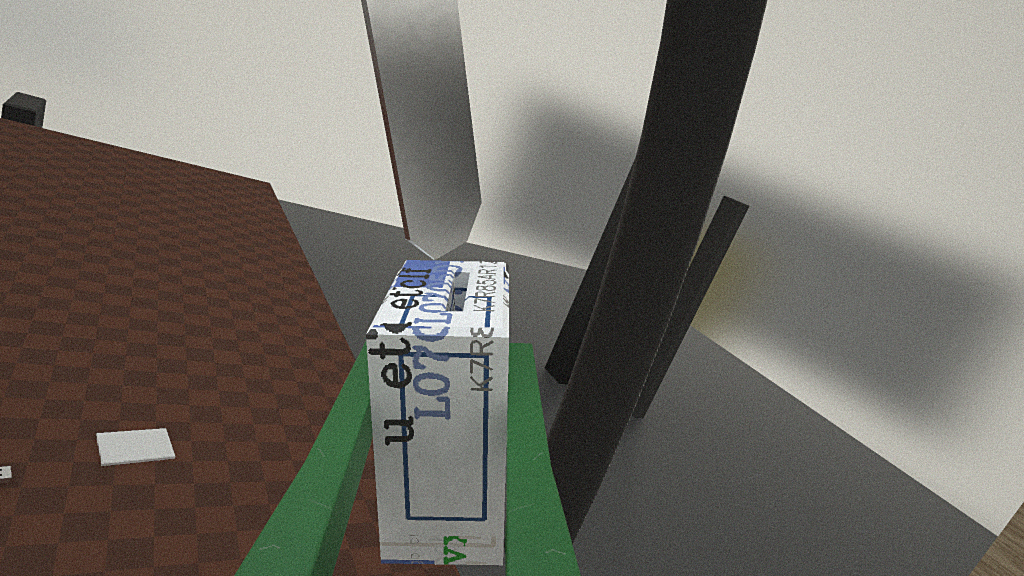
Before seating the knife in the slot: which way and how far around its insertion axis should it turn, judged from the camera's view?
counterclockwise 35°

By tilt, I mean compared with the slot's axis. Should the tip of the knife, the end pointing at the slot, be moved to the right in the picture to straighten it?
No

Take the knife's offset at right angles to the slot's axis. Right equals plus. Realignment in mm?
1.9 mm

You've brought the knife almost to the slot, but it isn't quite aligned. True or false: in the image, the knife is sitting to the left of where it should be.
True

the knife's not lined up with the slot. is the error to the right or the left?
to the left

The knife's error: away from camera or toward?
Toward the camera.

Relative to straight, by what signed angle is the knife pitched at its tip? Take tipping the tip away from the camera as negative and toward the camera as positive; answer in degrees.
-5°
